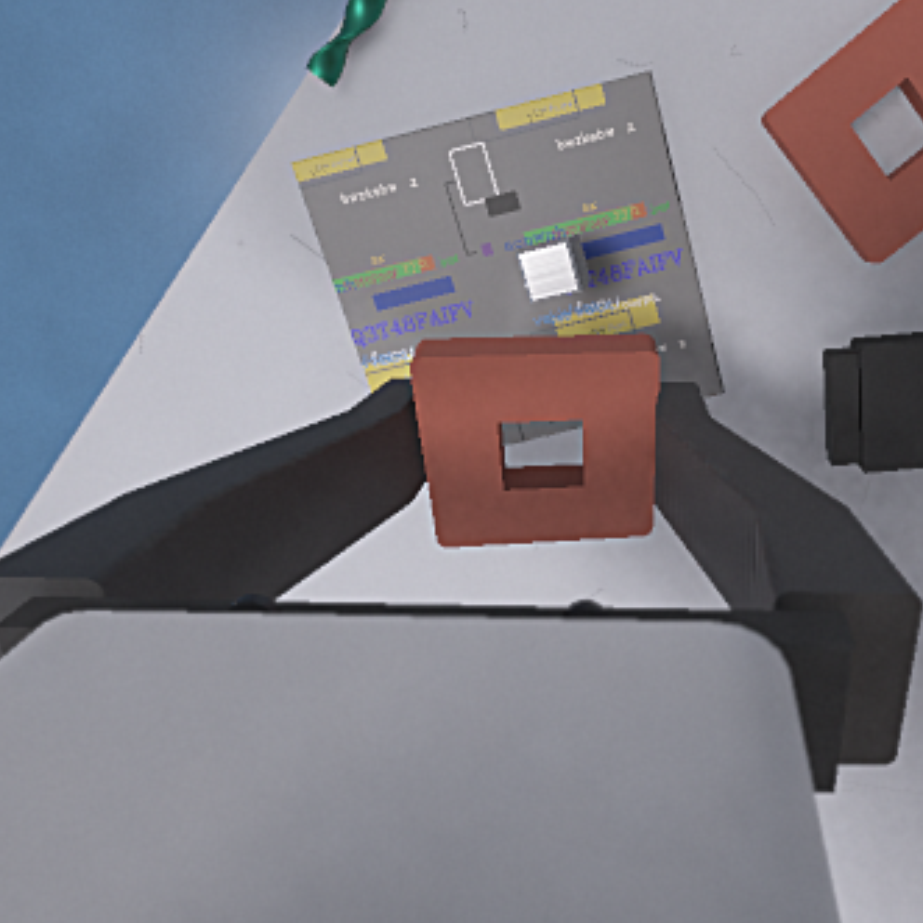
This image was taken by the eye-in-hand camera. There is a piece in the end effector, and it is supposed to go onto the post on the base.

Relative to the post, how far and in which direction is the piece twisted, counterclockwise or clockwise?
It's twisted 15° clockwise.
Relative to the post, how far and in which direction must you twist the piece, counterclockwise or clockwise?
Twist it 15° counterclockwise.
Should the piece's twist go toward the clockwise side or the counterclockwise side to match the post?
counterclockwise
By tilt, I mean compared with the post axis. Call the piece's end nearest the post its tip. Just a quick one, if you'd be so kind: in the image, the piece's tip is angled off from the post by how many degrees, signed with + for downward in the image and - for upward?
-17°
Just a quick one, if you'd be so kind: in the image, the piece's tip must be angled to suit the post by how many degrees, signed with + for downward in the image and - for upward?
+17°
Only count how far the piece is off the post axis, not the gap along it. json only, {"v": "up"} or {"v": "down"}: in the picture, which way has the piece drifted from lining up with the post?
{"v": "down"}
